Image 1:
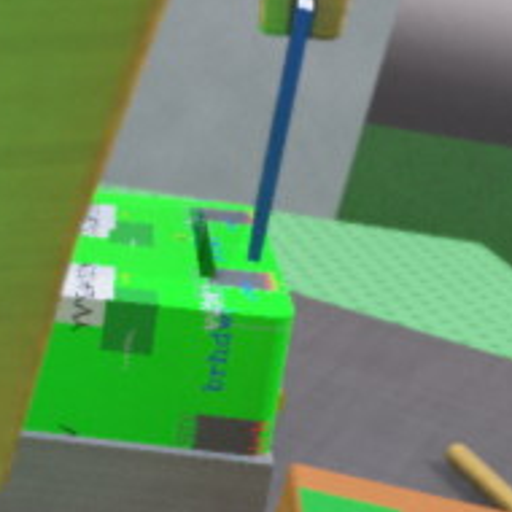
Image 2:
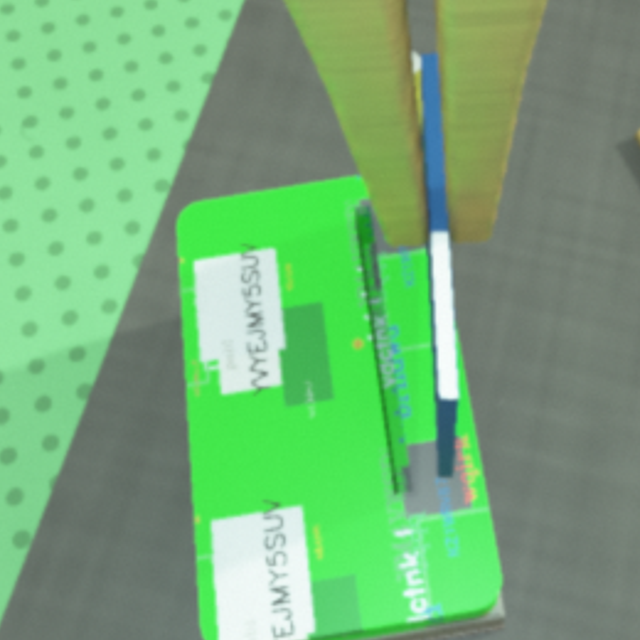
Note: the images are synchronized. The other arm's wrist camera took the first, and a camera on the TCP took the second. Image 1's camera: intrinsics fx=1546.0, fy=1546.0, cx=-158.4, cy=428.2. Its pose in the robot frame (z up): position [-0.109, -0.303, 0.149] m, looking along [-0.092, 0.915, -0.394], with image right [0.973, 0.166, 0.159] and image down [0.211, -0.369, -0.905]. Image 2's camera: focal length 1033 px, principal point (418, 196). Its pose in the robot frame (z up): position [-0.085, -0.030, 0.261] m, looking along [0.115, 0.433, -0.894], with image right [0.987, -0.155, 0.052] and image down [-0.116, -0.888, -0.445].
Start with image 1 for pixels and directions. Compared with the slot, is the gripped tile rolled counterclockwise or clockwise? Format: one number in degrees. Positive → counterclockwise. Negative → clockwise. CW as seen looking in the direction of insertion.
-6

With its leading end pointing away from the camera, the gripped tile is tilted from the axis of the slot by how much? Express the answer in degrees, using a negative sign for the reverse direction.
-2

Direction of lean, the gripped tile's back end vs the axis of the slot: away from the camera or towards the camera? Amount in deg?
away, 2 degrees

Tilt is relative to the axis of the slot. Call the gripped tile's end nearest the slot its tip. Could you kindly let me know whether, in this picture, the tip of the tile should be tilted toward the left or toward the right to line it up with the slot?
The tip should be tilted toward the right.

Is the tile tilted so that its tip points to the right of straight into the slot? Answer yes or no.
no
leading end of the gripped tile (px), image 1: (257, 232)
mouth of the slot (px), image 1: (202, 240)
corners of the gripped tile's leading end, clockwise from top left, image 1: (254, 205), (266, 207), (260, 264), (245, 261)
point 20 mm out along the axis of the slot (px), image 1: (215, 149)
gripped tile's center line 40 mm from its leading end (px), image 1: (295, 45)
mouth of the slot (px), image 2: (381, 340)
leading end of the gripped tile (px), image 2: (437, 325)
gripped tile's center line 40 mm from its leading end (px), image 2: (438, 238)
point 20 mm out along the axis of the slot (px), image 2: (371, 306)
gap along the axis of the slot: 2.8 mm
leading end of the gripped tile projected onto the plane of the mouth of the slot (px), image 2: (437, 330)
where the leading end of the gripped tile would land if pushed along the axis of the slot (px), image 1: (255, 245)

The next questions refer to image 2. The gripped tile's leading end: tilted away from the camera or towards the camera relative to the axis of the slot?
towards
